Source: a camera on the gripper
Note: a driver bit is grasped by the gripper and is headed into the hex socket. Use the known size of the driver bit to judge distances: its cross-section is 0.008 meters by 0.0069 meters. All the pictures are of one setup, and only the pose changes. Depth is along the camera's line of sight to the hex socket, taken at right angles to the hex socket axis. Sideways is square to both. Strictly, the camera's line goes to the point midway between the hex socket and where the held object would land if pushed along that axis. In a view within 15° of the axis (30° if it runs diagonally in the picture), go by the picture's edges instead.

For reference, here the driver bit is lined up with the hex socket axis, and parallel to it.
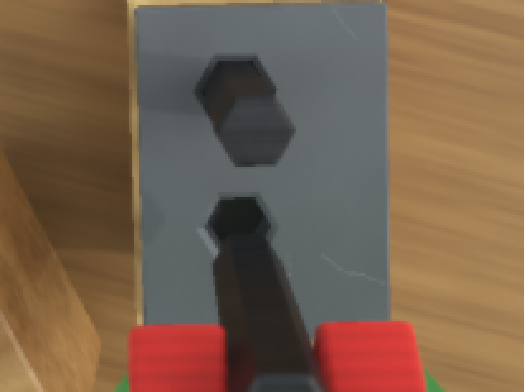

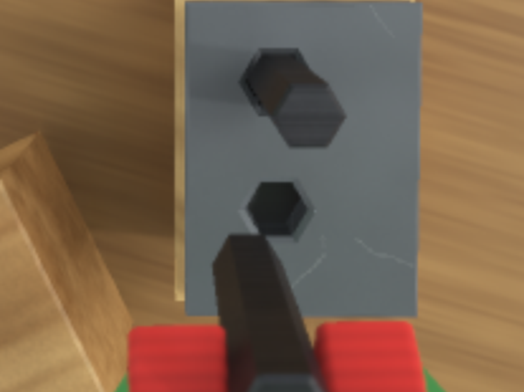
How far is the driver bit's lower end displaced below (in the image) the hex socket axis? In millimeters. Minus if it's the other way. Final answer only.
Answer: 0.1

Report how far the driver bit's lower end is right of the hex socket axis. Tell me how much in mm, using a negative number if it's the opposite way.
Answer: -5.9

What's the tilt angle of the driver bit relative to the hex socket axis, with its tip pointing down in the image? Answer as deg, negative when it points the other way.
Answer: 0

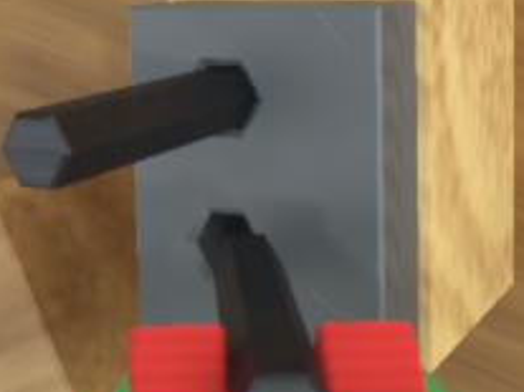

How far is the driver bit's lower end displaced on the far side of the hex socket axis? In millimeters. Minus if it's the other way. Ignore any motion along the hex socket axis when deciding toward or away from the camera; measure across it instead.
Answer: -4.2

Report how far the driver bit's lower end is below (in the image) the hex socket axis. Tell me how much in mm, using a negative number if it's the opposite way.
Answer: 2.9

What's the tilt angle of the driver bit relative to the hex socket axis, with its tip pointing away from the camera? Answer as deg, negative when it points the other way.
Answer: 27

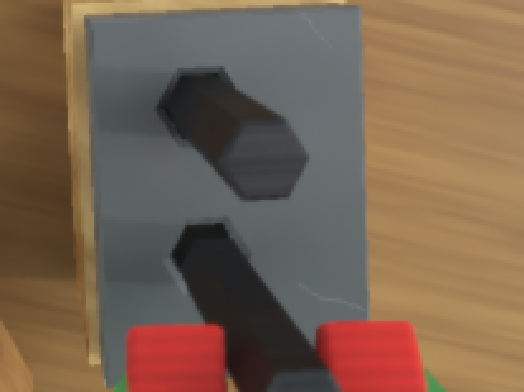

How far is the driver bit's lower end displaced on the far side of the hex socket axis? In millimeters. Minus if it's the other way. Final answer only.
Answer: 0.0

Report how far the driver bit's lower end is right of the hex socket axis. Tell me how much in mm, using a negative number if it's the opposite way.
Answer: 0.0

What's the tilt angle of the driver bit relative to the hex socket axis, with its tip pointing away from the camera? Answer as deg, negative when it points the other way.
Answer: 1

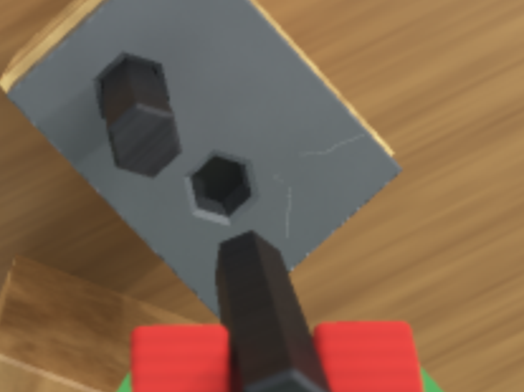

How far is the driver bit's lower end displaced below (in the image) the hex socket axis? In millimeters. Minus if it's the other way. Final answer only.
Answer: 3.5

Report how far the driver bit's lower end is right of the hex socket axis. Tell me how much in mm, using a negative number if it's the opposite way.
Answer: 0.2

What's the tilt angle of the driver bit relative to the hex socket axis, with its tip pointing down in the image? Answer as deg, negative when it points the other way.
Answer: 2

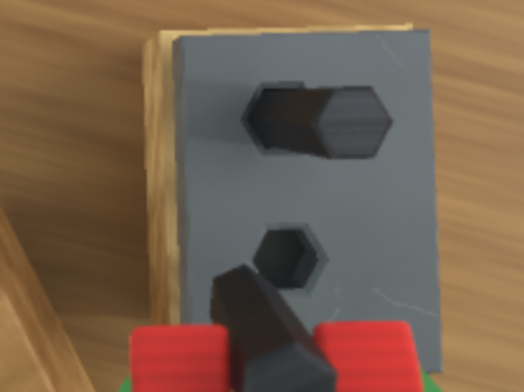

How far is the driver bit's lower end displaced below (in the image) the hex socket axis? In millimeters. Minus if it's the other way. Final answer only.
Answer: 2.5

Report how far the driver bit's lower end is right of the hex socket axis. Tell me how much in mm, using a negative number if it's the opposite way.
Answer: -7.8

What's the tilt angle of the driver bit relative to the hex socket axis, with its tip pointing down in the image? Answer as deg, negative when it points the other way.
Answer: 1
